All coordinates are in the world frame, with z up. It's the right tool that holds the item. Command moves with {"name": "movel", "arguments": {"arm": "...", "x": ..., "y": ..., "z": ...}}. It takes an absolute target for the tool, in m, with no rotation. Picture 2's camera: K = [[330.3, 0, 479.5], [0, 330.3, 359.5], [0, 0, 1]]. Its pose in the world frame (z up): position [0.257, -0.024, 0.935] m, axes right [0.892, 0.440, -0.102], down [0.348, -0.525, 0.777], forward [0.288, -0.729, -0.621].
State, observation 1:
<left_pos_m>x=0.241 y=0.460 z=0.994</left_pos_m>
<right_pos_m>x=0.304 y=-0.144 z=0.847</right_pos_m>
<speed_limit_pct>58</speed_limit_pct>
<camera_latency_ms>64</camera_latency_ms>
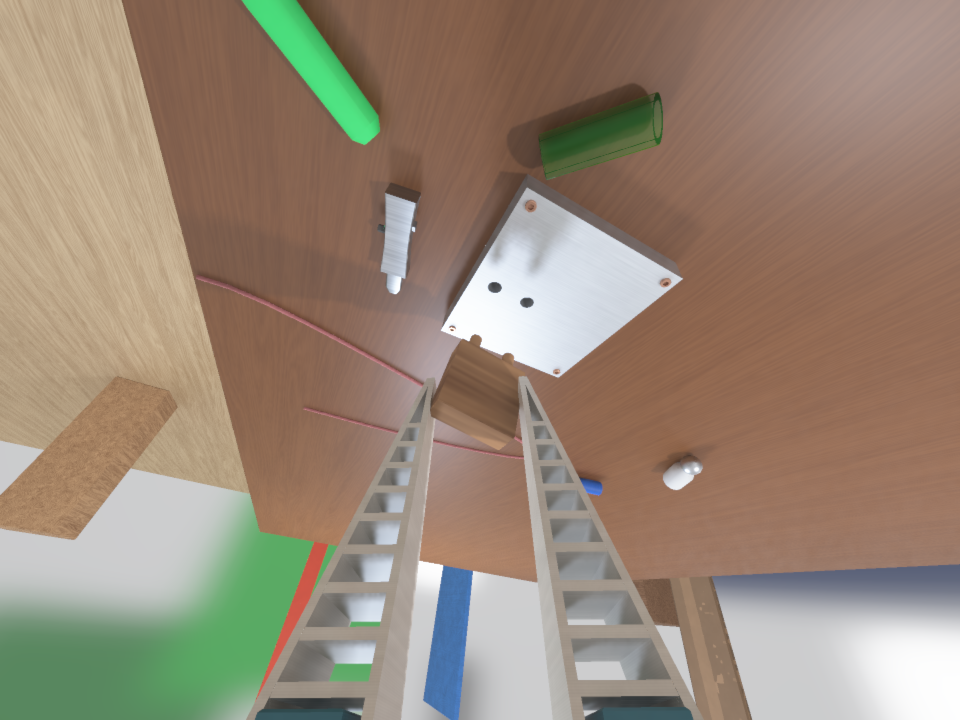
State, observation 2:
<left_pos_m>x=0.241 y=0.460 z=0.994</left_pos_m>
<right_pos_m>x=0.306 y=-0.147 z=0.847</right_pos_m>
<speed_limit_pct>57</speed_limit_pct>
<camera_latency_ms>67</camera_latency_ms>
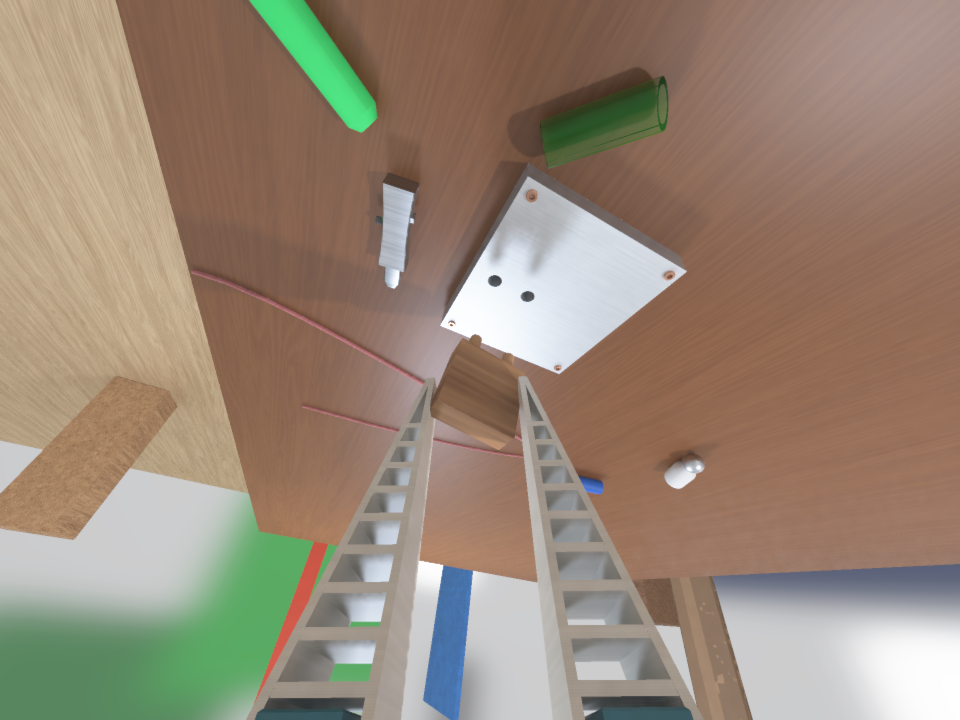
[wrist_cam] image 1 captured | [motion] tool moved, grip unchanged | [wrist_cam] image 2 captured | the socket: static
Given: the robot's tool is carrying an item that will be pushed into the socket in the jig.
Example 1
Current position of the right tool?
x=0.306 y=-0.147 z=0.847
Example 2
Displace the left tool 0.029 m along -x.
{"name": "movel", "arguments": {"arm": "left", "x": 0.212, "y": 0.460, "z": 0.994}}
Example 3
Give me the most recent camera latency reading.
67 ms
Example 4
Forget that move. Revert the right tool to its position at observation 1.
{"name": "movel", "arguments": {"arm": "right", "x": 0.304, "y": -0.144, "z": 0.847}}
